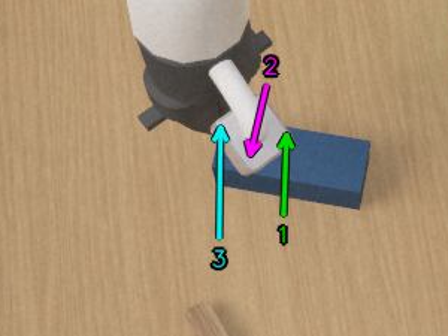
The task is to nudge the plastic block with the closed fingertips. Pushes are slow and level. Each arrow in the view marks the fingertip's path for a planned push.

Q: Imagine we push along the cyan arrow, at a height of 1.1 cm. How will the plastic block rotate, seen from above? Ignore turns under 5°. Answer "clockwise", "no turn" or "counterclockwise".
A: clockwise
